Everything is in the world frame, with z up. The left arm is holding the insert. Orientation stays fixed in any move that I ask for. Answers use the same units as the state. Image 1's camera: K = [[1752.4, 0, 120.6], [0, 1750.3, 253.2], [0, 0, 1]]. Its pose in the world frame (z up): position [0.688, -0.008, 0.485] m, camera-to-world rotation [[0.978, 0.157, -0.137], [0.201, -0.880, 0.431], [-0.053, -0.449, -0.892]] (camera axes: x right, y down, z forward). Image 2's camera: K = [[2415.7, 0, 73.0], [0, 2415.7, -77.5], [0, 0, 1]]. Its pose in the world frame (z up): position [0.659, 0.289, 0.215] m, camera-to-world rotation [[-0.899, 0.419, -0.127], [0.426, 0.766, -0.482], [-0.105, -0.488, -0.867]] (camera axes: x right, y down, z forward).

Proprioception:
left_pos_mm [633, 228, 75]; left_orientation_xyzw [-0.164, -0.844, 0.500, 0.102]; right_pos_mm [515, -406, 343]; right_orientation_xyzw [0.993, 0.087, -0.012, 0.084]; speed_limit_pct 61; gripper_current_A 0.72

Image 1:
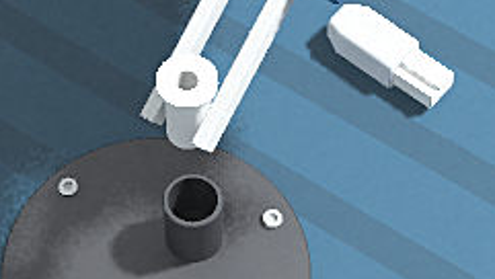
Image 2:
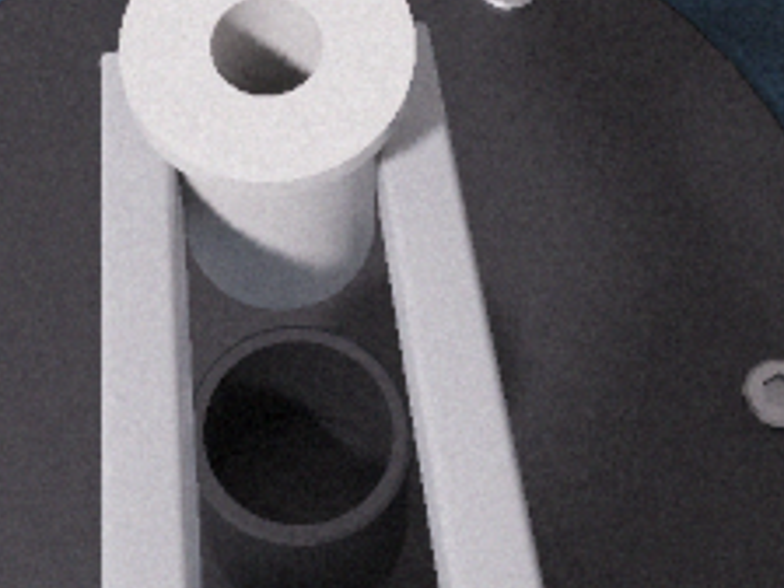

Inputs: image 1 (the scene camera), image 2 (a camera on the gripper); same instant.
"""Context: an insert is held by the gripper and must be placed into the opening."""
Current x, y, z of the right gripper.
[515, -406, 343]

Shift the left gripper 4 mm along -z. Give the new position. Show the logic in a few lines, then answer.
Now at [633, 228, 75]
Move by [0, 0, -4]
x: 633 + 0 = 633
y: 228 + 0 = 228
z: 75 - 4 = 71
Answer: [633, 228, 71]
